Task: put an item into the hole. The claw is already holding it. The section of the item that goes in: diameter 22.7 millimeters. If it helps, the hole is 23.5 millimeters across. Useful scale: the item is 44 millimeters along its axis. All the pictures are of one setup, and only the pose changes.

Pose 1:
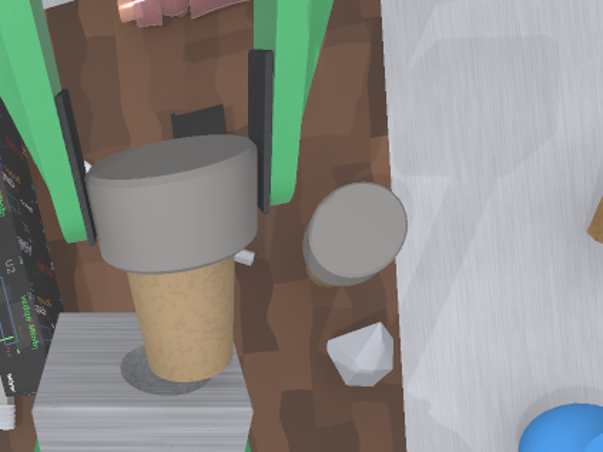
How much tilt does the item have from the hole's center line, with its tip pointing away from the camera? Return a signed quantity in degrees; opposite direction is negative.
0
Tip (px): (190, 356)

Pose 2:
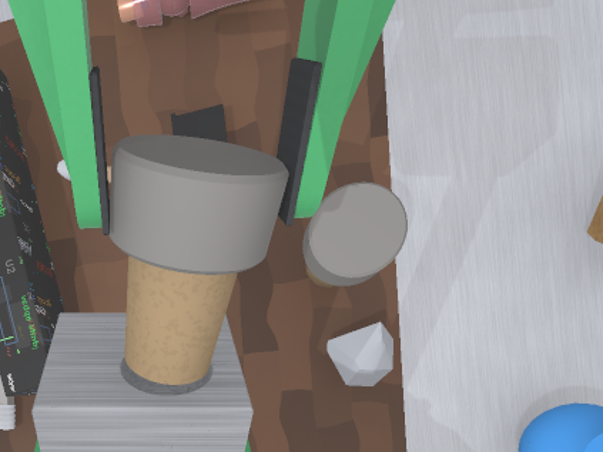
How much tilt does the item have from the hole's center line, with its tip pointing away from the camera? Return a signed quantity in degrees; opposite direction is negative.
-1
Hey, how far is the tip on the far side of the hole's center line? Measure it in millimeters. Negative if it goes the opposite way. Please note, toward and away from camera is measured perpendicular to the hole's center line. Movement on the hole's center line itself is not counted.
-2.1
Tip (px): (167, 359)

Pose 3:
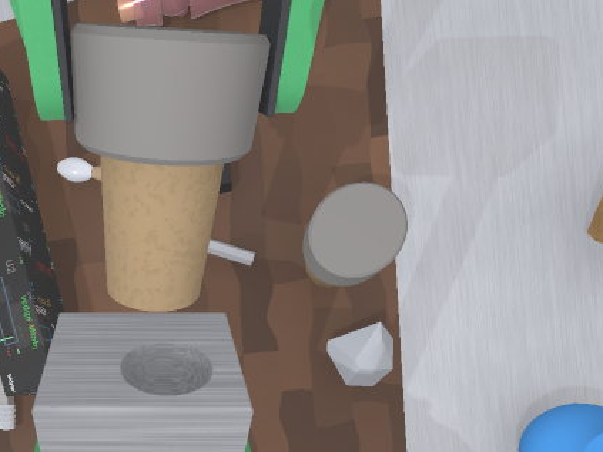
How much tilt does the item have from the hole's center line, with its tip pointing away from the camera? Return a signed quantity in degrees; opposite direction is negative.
0
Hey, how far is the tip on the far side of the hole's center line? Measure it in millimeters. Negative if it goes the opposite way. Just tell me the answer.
1.4
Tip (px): (153, 289)

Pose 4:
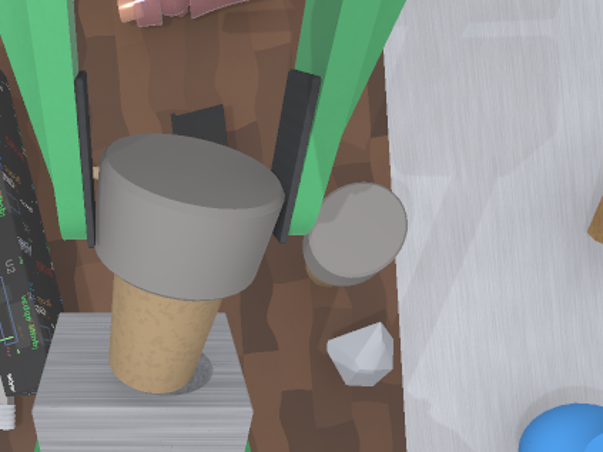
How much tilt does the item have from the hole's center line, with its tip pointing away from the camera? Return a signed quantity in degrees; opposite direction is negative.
7
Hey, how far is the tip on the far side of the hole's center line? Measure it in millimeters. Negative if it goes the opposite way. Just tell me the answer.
-3.6
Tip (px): (151, 362)

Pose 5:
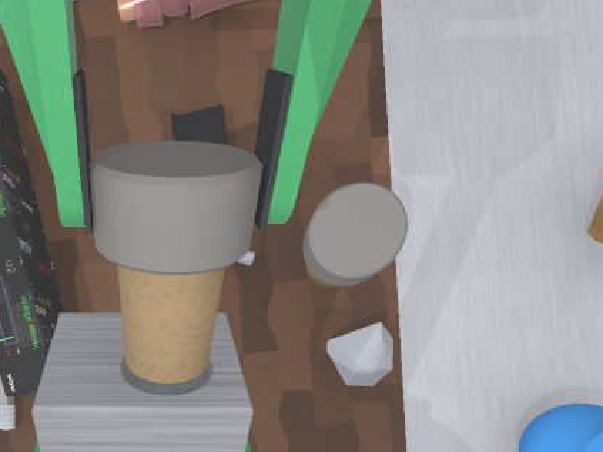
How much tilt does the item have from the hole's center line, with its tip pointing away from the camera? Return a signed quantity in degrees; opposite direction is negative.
0
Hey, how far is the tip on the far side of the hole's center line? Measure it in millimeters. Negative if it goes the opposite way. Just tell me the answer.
0.0
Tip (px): (166, 358)

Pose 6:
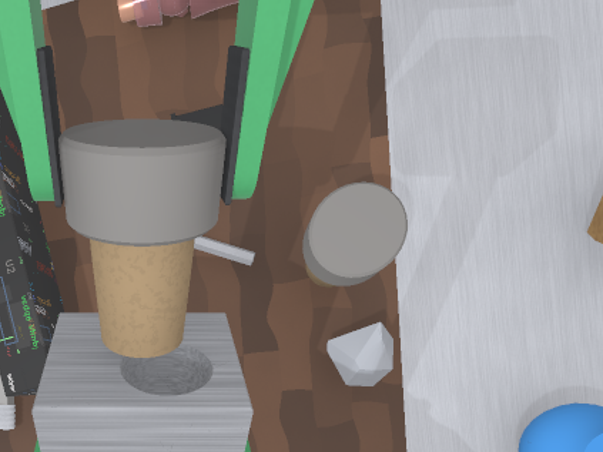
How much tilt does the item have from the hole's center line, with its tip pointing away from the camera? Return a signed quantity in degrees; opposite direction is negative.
0
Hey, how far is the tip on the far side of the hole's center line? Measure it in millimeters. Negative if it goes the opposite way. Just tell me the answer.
5.9
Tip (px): (142, 335)

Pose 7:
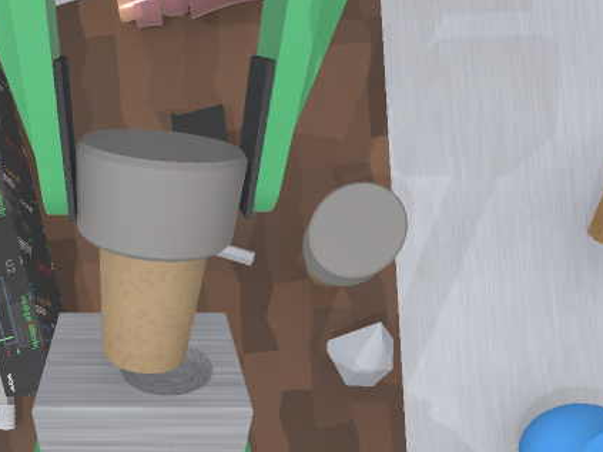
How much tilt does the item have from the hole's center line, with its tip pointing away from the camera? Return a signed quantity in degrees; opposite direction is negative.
-1
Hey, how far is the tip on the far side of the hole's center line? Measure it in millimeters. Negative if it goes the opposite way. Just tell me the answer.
1.0
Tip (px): (144, 349)

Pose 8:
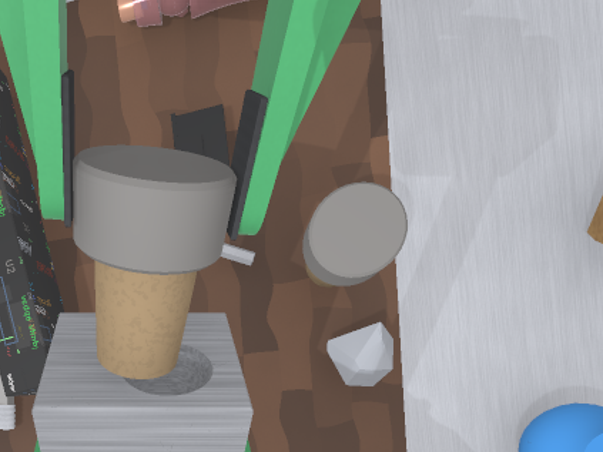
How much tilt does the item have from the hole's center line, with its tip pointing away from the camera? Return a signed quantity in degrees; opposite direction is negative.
-1
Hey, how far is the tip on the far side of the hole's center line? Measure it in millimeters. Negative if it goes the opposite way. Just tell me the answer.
3.4
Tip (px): (137, 355)
